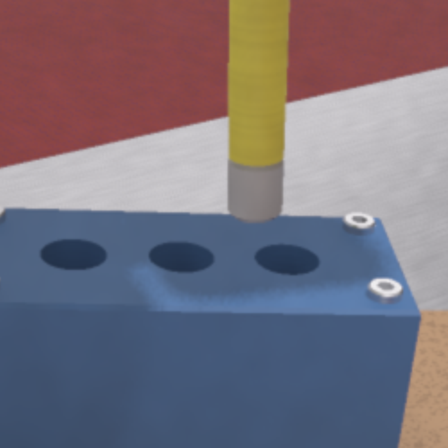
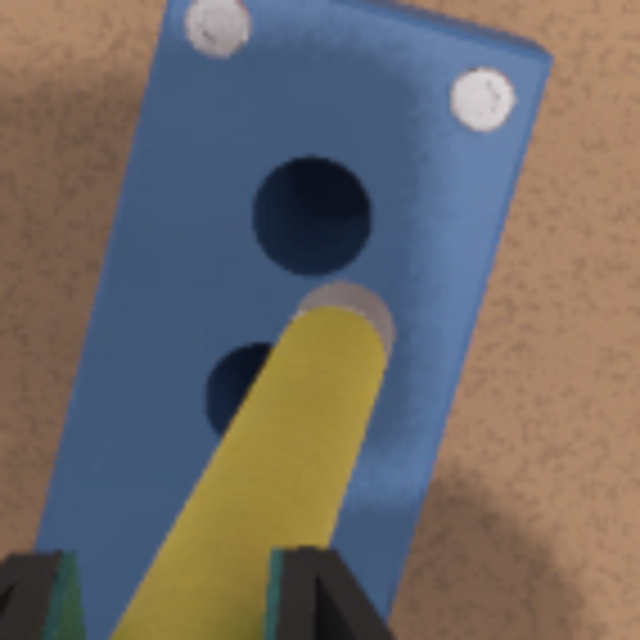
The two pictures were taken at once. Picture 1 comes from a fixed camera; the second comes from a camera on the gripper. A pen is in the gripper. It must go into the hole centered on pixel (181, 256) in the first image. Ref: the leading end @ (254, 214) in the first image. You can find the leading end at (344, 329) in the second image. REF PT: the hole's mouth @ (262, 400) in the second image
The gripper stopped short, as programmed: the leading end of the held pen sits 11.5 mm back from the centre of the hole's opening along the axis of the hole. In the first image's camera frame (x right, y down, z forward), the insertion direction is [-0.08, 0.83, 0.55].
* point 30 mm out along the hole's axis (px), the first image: (191, 94)
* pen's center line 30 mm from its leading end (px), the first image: (258, 38)
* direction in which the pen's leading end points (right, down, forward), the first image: [-0.01, 0.85, 0.53]
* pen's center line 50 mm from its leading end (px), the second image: (263, 513)
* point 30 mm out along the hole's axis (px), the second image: (225, 483)
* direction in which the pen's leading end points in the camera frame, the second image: [0.08, -0.28, 0.96]
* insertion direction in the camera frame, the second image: [0.03, -0.23, 0.97]
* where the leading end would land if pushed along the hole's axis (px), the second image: (351, 307)
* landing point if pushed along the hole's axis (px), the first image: (249, 274)

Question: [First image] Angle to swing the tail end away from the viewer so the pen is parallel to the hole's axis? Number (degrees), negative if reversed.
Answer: -1.4

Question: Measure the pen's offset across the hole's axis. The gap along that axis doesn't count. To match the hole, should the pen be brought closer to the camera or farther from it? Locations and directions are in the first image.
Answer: Farther

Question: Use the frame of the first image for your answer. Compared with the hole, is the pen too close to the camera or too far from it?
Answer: Too close

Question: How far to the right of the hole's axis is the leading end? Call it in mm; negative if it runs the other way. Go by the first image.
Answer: 12.1

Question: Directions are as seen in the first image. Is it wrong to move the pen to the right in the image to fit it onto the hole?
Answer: Yes
